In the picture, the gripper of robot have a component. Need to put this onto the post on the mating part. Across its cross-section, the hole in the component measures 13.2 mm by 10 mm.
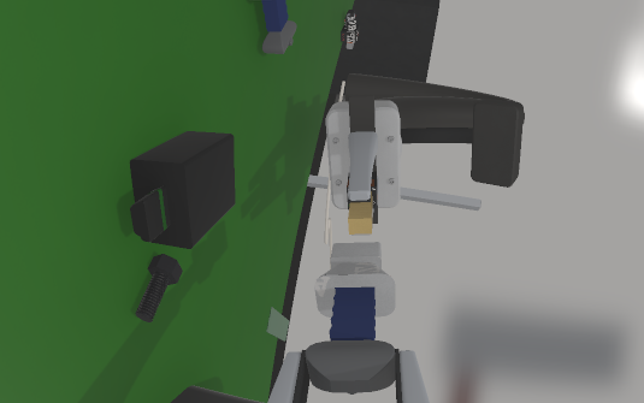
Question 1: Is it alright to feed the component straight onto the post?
Yes. It's lined up and straight, so guide it straight on.
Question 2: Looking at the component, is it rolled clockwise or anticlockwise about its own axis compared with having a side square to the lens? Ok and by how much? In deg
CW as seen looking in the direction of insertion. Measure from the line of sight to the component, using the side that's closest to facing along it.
anticlockwise, 6°
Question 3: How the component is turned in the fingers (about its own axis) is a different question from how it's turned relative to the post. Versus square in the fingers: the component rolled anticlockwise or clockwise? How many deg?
0°
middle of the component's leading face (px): (357, 259)
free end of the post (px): (360, 226)
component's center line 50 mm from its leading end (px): (353, 335)
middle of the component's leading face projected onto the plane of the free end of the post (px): (360, 226)
